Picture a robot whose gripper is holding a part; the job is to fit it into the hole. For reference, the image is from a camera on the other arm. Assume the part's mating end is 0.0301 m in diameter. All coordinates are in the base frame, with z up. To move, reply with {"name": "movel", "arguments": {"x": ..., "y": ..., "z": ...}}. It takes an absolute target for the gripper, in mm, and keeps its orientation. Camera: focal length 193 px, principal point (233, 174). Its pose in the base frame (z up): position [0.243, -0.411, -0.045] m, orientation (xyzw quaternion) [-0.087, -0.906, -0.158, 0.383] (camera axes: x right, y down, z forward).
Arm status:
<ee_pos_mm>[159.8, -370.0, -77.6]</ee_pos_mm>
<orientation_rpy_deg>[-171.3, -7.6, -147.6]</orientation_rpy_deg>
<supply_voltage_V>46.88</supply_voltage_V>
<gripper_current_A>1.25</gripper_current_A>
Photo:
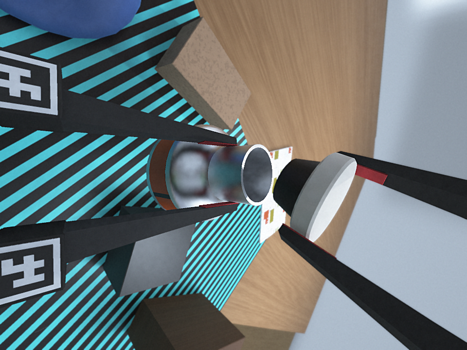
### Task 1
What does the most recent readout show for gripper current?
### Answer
1.25 A
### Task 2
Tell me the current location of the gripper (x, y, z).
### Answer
[159.8, -370.0, -77.6]
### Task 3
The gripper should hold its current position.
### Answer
{"name": "movel", "arguments": {"x": 159.8, "y": -370.0, "z": -77.6}}
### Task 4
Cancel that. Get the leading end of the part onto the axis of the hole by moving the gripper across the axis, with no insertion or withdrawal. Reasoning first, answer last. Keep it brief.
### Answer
Now at [159.8, -370.0, -77.6]
Move by [0.4, -2.7, -0.4]
x: 159.8 + 0.4 = 160.2
y: -370.0 - 2.7 = -372.7
z: -77.6 - 0.4 = -78.0
So: {"name": "movel", "arguments": {"x": 160.2, "y": -372.7, "z": -78.0}}
